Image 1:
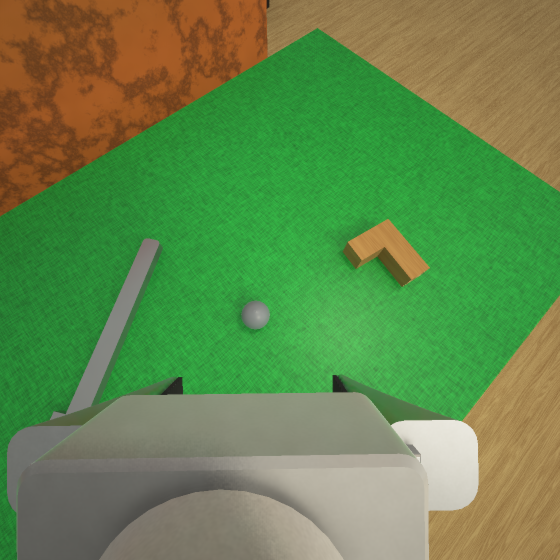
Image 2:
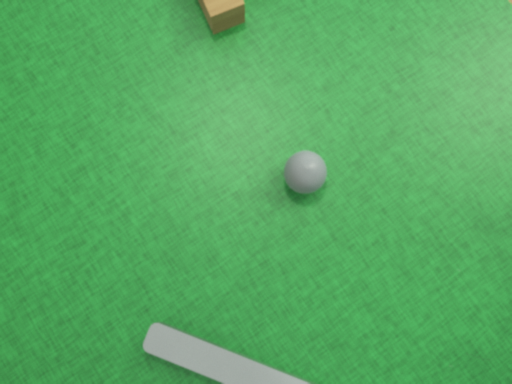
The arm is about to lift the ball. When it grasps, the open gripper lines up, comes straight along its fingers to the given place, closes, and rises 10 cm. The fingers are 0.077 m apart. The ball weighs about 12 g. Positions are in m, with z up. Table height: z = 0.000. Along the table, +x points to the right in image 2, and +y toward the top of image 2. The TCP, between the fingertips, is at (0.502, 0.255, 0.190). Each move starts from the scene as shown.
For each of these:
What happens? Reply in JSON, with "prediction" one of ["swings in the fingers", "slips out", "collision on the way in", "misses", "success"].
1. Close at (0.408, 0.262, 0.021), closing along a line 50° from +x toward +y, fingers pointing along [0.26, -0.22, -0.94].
{"prediction": "slips out"}
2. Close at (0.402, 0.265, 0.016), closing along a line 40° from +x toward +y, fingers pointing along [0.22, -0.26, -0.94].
{"prediction": "slips out"}
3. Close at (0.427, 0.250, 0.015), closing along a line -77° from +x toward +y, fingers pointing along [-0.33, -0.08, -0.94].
{"prediction": "success"}
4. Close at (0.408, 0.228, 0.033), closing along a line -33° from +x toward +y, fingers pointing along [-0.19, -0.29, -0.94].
{"prediction": "misses"}
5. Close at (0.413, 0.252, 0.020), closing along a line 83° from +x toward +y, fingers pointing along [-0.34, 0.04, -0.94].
{"prediction": "success"}
